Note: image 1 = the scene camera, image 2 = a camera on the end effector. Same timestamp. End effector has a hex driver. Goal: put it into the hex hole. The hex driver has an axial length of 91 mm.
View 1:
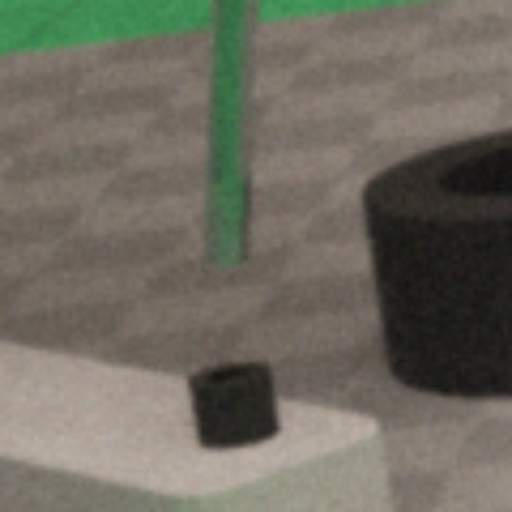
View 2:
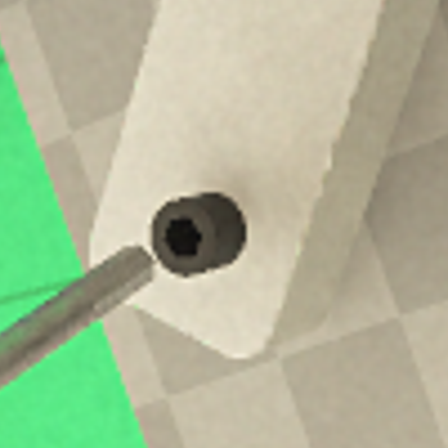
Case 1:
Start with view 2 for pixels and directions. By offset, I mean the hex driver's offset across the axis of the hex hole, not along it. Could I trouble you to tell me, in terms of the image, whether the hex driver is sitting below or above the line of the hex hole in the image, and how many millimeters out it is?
Below, 1.2 mm

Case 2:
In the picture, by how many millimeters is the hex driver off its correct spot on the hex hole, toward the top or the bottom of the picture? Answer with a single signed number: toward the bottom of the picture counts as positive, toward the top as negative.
+1.2 mm

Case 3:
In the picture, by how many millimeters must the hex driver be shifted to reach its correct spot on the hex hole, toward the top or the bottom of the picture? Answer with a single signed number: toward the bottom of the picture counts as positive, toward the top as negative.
-1.2 mm

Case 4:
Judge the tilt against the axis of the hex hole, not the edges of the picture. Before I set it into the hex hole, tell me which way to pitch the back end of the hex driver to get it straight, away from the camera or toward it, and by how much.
Toward the camera by 13°

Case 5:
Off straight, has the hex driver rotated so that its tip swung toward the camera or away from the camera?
Toward the camera

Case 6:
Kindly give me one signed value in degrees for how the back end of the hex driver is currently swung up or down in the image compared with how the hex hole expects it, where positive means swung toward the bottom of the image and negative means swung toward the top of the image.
+15°

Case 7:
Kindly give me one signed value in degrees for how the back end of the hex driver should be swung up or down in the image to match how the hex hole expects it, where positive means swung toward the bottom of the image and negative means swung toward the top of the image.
-15°

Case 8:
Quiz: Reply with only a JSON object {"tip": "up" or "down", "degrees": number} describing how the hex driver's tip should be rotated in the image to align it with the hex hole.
{"tip": "down", "degrees": 15}

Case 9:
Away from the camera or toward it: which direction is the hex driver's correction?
Away from the camera.

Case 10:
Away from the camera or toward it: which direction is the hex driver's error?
Toward the camera.
